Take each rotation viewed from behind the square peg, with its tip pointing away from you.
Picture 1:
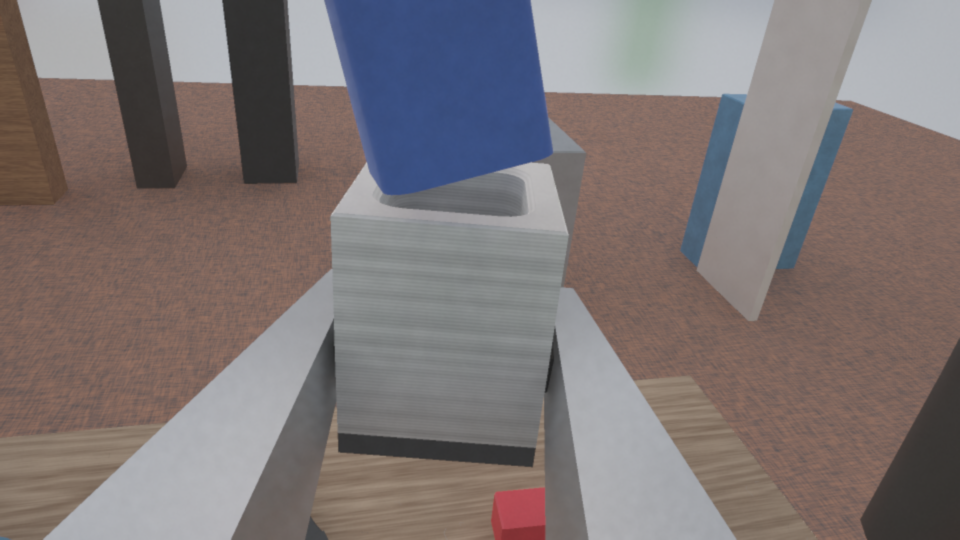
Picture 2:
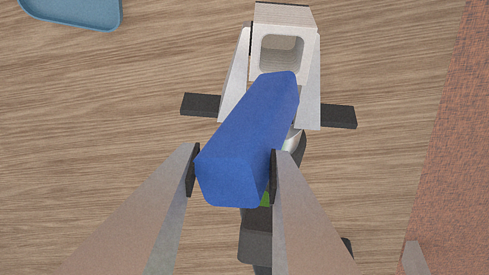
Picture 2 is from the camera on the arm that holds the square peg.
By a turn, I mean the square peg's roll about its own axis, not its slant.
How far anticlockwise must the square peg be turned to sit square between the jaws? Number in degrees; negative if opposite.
-18
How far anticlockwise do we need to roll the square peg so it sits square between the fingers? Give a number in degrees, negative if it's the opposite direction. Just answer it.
-18
